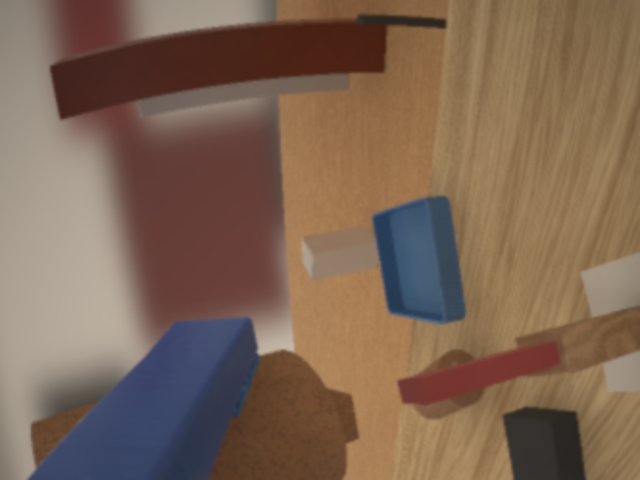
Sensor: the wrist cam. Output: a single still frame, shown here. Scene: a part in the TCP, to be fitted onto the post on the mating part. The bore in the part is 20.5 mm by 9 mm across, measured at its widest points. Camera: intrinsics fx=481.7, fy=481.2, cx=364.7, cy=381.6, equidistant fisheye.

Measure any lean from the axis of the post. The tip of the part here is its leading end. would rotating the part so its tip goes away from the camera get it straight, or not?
no
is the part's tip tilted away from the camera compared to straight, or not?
yes
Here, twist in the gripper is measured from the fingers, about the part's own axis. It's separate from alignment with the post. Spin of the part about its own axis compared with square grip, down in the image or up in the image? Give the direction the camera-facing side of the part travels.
up
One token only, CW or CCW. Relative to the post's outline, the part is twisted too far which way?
CW
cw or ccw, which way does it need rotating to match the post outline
ccw
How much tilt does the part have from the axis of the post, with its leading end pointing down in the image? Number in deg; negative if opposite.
-4
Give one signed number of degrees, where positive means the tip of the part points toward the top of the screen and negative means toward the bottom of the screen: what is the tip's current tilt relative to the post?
4
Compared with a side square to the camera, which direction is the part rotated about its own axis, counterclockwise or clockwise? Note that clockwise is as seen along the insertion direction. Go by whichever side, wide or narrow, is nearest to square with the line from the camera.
clockwise
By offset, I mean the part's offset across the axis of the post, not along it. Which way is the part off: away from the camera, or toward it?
away
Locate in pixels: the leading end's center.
(332, 409)
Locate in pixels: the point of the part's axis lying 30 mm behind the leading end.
(237, 442)
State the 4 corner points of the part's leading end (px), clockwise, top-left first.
(307, 382), (352, 394), (360, 439), (315, 422)
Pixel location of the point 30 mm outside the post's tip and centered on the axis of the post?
(311, 419)
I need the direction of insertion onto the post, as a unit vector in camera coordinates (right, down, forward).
[0.93, -0.25, 0.28]
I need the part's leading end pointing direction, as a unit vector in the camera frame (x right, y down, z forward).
[0.80, -0.27, 0.54]
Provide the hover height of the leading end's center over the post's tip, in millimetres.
22 mm
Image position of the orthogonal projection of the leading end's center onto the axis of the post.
(339, 411)
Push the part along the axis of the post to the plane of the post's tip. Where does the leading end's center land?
(400, 390)
